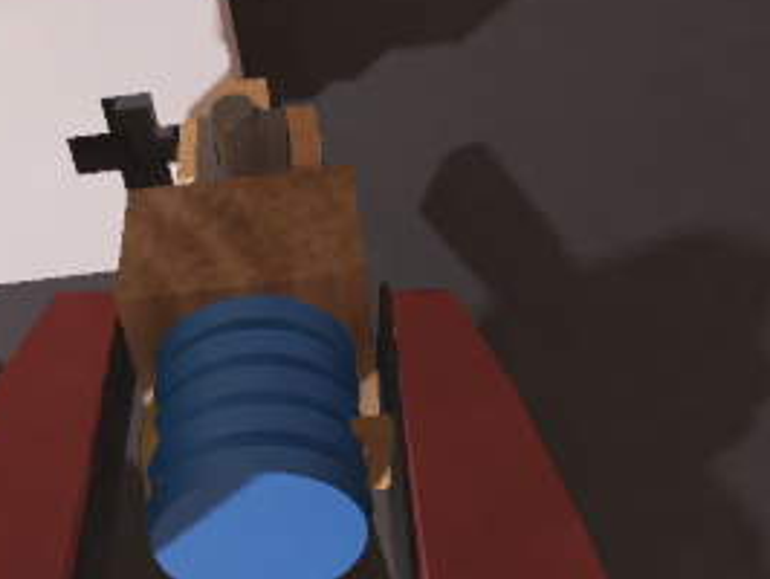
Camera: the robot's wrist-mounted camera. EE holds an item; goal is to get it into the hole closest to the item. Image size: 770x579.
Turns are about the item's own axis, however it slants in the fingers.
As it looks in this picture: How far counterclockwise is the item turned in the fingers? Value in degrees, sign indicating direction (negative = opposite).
7

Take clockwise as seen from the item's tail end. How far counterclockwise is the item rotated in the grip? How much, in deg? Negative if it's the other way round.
7
